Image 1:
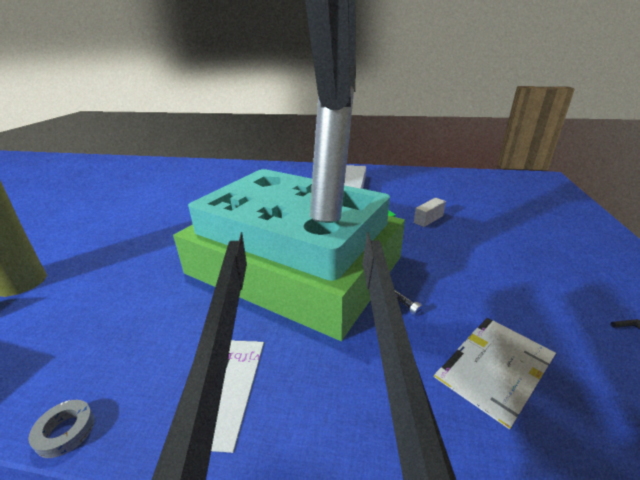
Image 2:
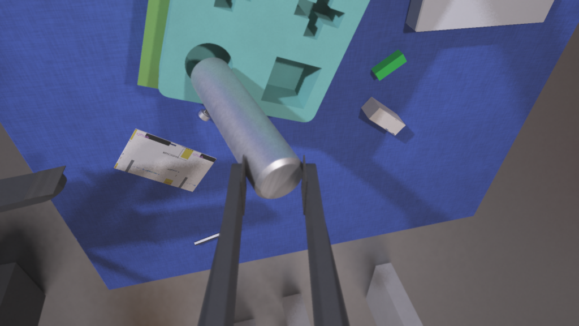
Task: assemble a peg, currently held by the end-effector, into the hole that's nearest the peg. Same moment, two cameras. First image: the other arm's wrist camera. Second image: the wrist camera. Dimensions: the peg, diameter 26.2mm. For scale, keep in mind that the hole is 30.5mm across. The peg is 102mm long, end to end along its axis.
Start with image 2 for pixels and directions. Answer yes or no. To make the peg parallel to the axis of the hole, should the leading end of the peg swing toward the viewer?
no
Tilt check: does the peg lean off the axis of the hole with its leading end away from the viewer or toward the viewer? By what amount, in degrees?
4° toward
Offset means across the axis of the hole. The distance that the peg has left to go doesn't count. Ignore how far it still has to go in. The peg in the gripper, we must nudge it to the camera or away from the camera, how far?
To the camera, 3.2 mm.
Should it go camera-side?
Yes.
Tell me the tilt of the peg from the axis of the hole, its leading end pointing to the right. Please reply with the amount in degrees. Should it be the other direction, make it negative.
-14
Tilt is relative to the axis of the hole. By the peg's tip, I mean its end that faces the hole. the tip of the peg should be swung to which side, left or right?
right
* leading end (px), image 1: (325, 219)
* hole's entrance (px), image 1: (321, 225)
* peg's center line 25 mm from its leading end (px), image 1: (327, 189)
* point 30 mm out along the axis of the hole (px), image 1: (320, 192)
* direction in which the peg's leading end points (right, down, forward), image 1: [-0.08, 0.95, 0.30]
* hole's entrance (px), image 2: (209, 65)
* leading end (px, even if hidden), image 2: (210, 75)
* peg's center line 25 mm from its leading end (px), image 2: (223, 95)
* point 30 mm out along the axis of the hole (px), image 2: (213, 89)
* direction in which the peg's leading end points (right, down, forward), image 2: [-0.47, -0.64, 0.61]
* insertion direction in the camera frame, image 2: [-0.24, -0.66, 0.72]
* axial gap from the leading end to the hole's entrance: 6.4 mm
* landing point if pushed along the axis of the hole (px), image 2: (209, 70)
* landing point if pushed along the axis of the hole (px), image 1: (325, 226)
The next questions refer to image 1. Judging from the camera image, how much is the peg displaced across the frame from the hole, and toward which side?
3.1 mm toward the right
